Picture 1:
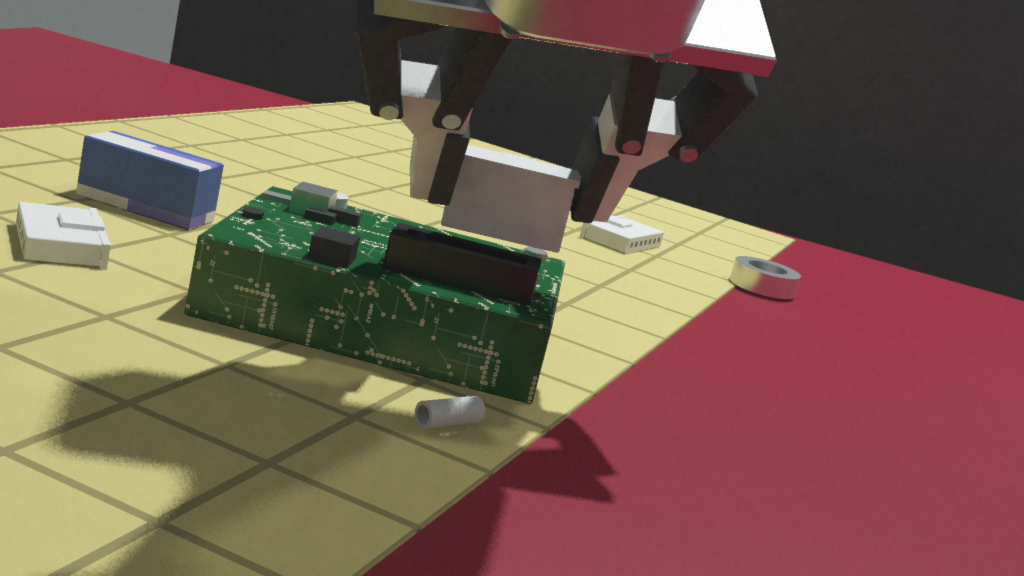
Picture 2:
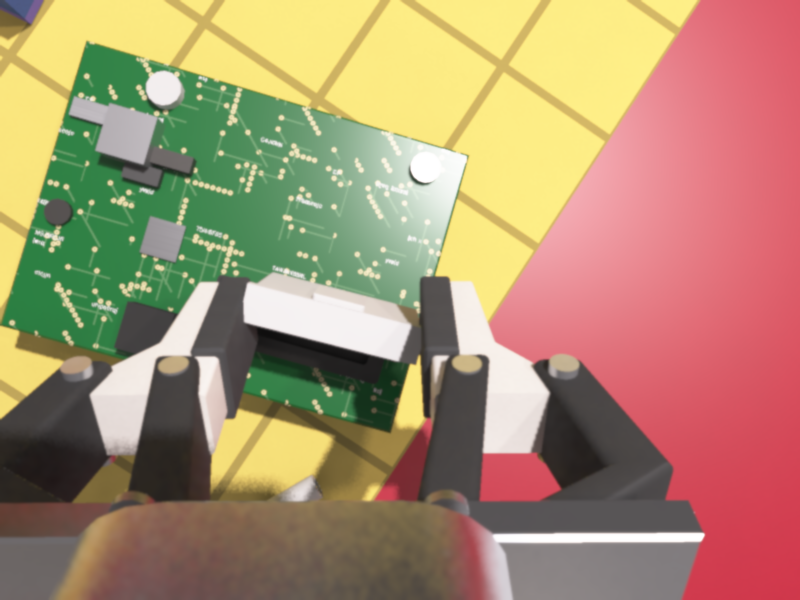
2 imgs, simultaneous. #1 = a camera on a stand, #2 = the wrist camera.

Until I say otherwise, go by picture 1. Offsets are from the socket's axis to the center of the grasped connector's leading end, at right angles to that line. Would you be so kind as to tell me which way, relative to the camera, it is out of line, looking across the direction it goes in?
Away from the camera

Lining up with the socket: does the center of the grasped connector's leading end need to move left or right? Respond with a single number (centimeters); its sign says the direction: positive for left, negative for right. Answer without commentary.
0.8

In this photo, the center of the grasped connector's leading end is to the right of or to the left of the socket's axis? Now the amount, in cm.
right, 0.8 cm

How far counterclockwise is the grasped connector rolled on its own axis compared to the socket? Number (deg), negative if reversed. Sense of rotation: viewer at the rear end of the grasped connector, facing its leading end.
2

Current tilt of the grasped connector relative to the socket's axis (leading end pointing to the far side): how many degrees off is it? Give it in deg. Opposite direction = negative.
11

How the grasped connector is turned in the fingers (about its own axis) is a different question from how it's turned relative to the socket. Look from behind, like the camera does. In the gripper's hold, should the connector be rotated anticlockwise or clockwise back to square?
It should be rotated anticlockwise by 15 degrees.

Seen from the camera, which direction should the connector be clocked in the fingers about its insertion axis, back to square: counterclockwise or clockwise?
counterclockwise
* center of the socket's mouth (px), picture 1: [467, 246]
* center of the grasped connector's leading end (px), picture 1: [501, 234]
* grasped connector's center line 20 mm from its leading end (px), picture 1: [516, 166]
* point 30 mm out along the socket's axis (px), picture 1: [493, 136]
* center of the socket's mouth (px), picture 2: [298, 329]
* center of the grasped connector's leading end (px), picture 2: [341, 305]
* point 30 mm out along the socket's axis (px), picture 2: [285, 332]
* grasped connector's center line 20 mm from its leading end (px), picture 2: [333, 323]
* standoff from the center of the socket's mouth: 0.3 cm
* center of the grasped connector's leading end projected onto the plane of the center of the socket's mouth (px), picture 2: [341, 305]
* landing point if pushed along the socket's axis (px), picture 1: [498, 247]
